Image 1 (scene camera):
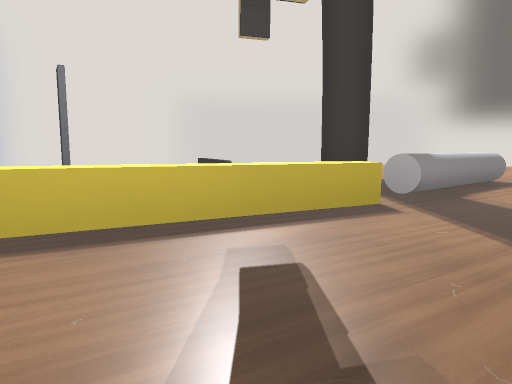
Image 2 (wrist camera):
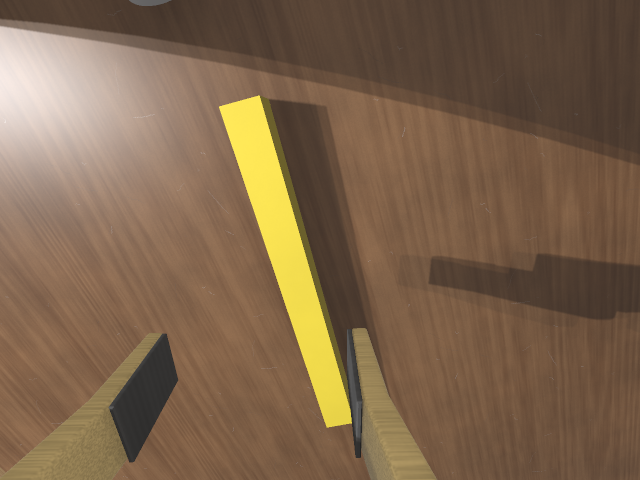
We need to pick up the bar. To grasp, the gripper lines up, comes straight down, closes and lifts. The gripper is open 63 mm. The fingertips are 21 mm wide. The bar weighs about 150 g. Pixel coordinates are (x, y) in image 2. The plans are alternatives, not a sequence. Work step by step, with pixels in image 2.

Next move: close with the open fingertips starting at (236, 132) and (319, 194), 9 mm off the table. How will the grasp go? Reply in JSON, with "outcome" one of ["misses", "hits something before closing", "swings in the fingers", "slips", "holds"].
Way in: a finger hits the bar at (227, 131).
Answer: {"outcome": "hits something before closing"}

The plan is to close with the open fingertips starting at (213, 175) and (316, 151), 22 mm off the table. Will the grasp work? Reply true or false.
Way in: clear.
The fingers overlap it by 9 mm from their tips.
Width at the pads: 22 mm
Once gripped, the pads press on it head-on.
Weight: about 150 g
Center of mass: (301, 285), 87 mm horizontally from the middle of where it's gripped
The pads can hold that.
Answer: true

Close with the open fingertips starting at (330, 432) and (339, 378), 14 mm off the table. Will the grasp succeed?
Way in: a finger hits the bar at (345, 394).
Answer: No
